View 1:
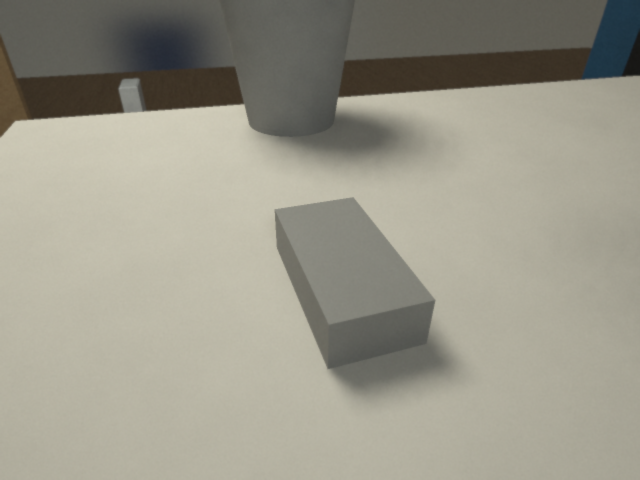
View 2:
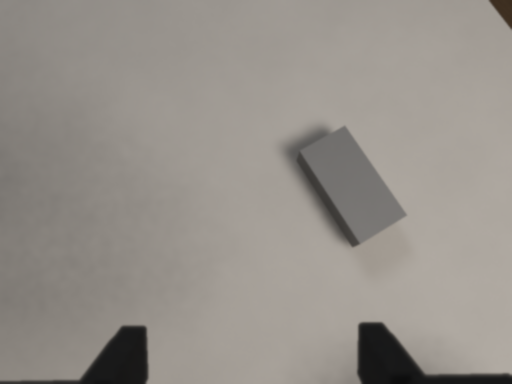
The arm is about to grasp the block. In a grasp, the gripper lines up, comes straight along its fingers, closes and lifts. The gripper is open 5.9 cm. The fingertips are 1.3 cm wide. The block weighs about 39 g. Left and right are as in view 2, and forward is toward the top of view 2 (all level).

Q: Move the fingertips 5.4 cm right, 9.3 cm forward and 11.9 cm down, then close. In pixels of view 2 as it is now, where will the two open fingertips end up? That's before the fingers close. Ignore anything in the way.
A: (291, 168) and (384, 167)

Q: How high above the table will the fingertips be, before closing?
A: 1.0 cm

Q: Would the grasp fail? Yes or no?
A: No
